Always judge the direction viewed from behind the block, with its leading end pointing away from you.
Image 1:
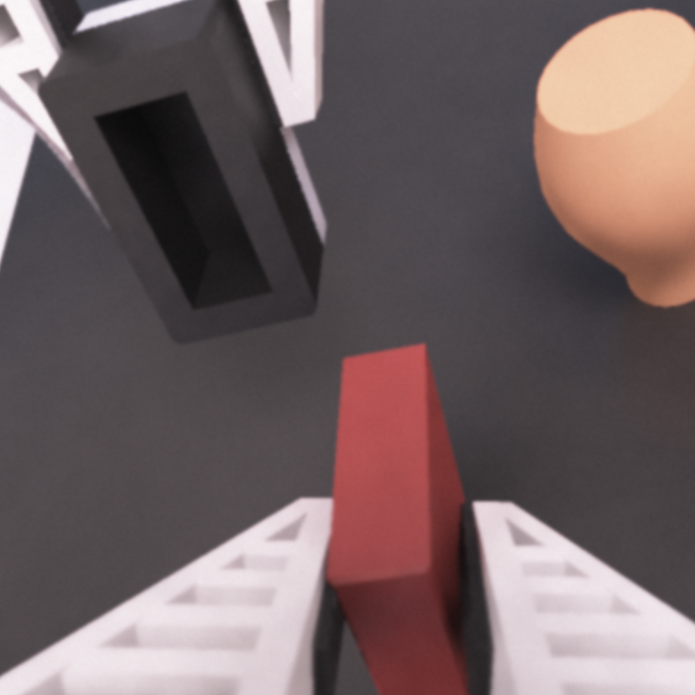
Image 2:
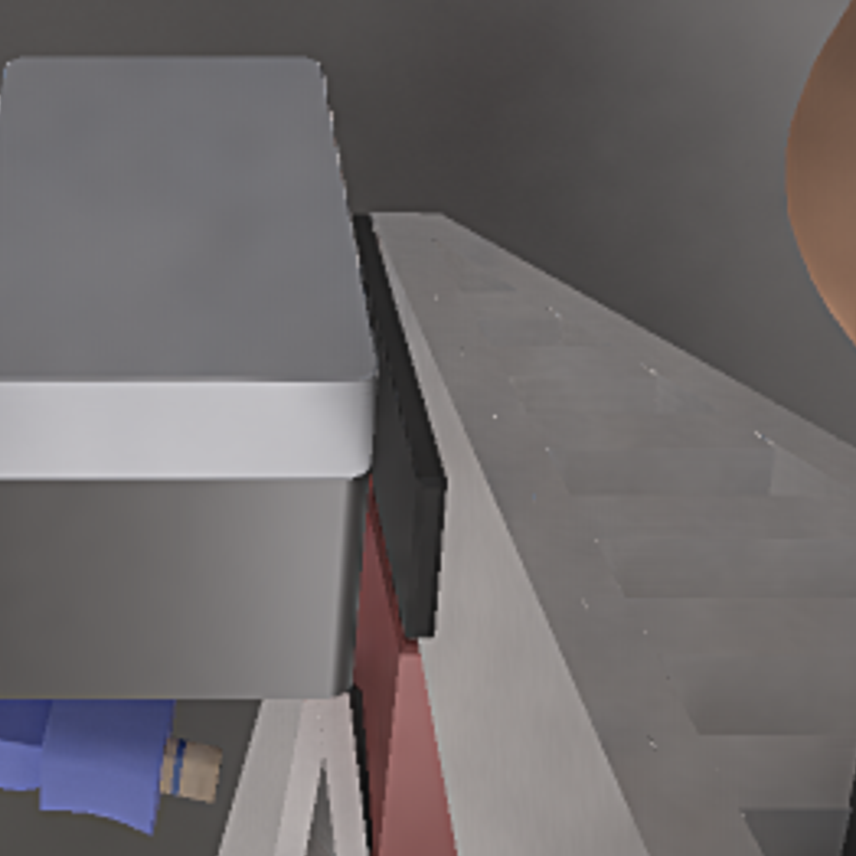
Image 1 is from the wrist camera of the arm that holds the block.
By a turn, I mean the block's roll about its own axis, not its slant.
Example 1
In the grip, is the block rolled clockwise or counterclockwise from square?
counterclockwise
